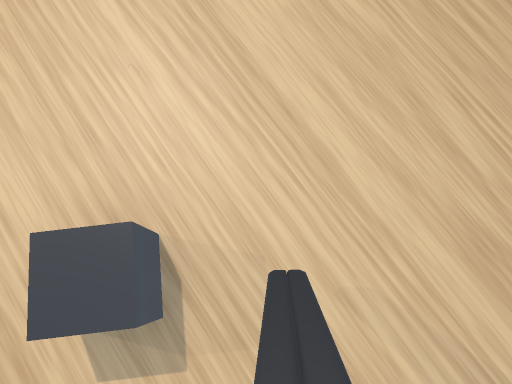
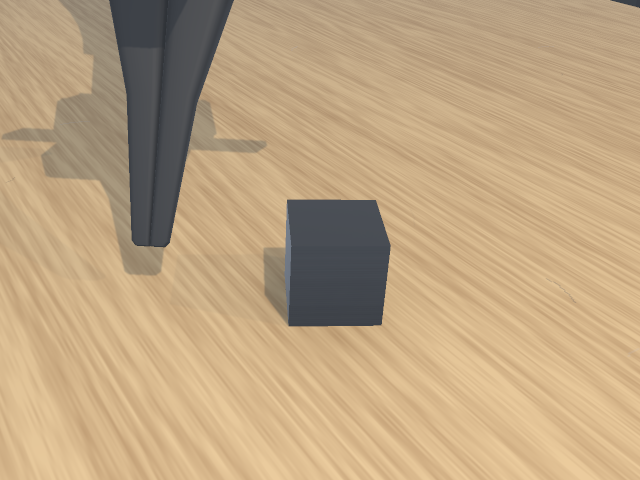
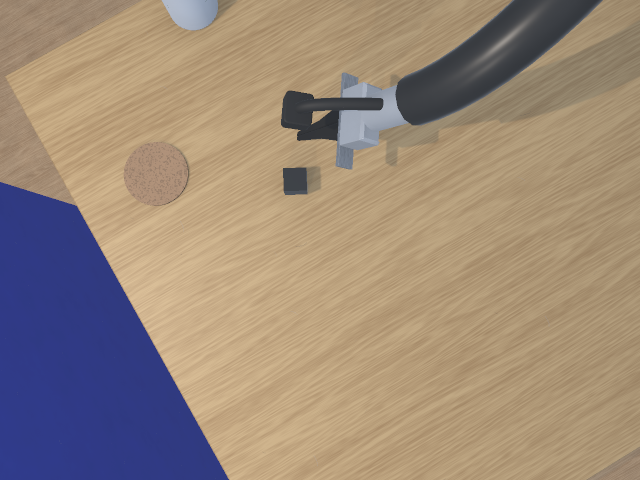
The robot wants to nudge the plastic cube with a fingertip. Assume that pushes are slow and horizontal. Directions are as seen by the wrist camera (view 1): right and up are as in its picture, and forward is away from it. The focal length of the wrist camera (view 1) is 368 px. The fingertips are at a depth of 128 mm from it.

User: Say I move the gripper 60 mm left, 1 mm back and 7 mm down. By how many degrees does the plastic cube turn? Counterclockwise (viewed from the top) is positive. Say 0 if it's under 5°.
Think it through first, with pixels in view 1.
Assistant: The push goes from (286, 274) to (112, 295).
In view 1, it goes mostly left.
The center of mass is at (102, 279).
The push's line passes below the center of mass.
Pushing left, below the center of mass, turns it clockwise.
Answer: -35
